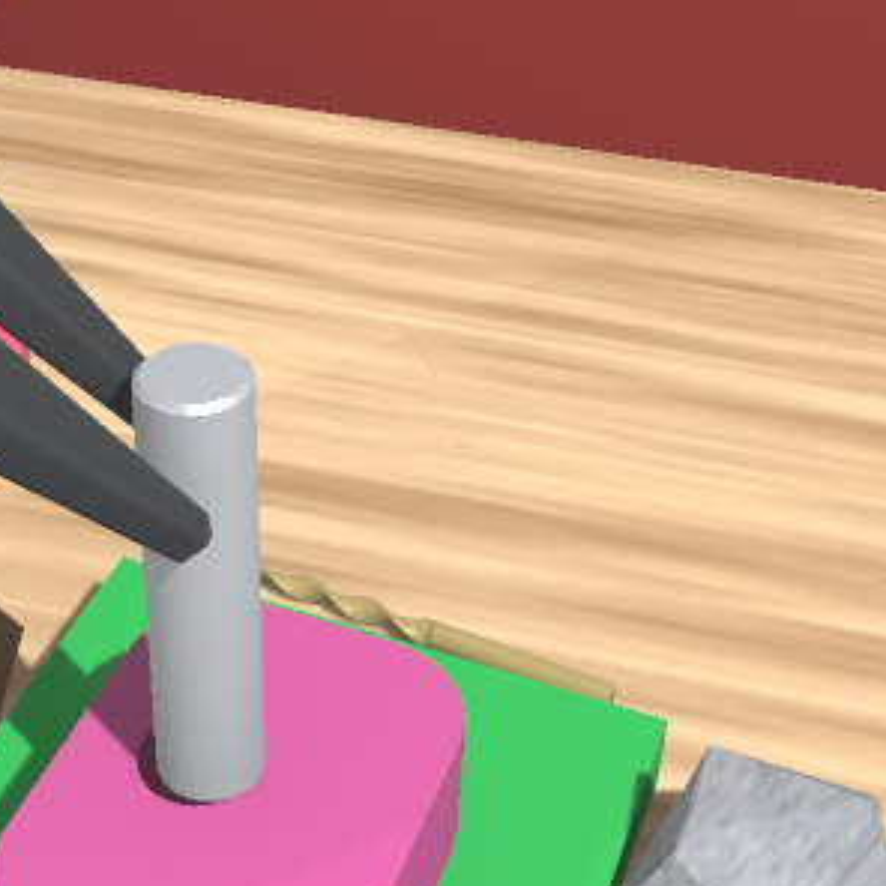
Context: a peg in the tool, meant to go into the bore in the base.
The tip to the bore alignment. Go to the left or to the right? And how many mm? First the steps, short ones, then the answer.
Tip at (211, 764), bore at (198, 757)
Gap along the axis ≈ 0.4 mm
Pushed straight in, it lands at (211, 767)
Its miss has a component of 12.8 px to the right
Scale that way ≈ 9.37 px/mm
Offset = 12.8 / 9.37 = 1.4 mm
Final answer: 1.4 mm left
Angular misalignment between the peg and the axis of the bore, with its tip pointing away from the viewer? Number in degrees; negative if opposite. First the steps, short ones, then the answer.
Tip at (211, 764)
50 mm back along its center line: (193, 378)
If it were straight, that would be at (196, 391)
The difference has a component of 14.3 px away from the viewer
At about 6.6 px/mm, that's 14.3 / 6.6 = 2.2 mm
Its back end leans asin(2.2 / 50) = 3° that way, so its tip points toward the viewer
Final answer: -3
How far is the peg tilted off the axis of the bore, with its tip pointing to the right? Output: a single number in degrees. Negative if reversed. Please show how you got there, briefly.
Tip at (211, 764)
50 mm back along its center line: (193, 378)
If it were straight, that would be at (196, 391)
The difference has a component of 2.5 px to the left
At about 10.92 px/mm, that's 2.5 / 10.92 = 0.2 mm
Its back end leans asin(0.2 / 50) = 0° that way
Final answer: 0
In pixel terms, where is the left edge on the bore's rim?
(136, 760)
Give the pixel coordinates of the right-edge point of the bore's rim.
(259, 754)
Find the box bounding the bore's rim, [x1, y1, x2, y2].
[136, 711, 259, 805]
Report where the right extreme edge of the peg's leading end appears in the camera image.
(258, 762)
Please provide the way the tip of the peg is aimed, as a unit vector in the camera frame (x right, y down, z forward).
[0.02, 0.84, 0.54]
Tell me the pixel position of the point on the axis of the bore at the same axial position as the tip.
(197, 755)
